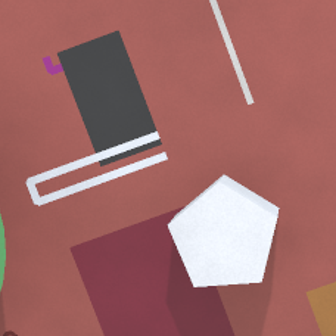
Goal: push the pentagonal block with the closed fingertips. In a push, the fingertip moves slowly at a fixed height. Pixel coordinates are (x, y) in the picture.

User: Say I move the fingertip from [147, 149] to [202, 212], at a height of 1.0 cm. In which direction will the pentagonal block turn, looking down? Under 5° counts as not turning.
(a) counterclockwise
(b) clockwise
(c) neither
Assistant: c
